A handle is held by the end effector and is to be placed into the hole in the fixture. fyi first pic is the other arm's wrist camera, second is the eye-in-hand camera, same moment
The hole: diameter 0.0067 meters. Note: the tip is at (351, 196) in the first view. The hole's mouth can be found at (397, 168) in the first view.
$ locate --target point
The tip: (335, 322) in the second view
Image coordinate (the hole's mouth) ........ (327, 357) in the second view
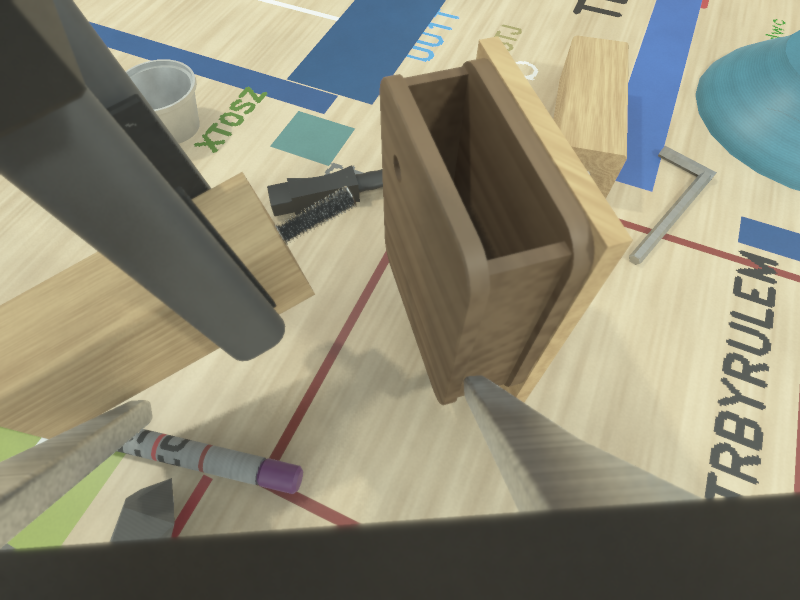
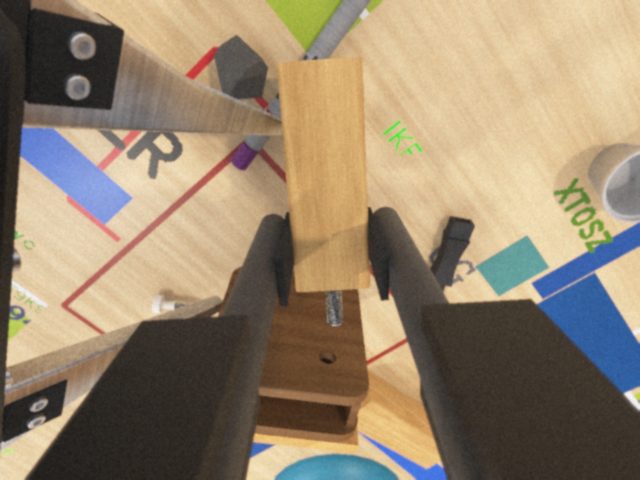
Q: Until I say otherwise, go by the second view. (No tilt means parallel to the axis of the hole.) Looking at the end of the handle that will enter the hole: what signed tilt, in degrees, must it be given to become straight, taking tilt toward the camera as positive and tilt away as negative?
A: -6.9°

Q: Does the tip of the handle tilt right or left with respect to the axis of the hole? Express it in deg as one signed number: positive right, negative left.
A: 14.6

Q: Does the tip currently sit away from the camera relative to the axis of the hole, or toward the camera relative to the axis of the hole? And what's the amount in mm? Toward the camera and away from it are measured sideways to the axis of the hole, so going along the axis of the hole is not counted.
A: away, 6.7 mm

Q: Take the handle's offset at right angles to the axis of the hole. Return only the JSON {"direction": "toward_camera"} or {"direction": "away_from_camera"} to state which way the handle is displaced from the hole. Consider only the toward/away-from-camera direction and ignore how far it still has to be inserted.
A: {"direction": "away_from_camera"}
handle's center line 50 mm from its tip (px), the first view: (168, 297)
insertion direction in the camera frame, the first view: [0.96, -0.24, 0.13]
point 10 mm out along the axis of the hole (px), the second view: (332, 337)
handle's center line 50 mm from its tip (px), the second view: (327, 192)
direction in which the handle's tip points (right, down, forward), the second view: [0.07, 0.93, 0.35]
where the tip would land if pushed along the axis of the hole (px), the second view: (329, 344)
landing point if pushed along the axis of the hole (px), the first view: (396, 186)
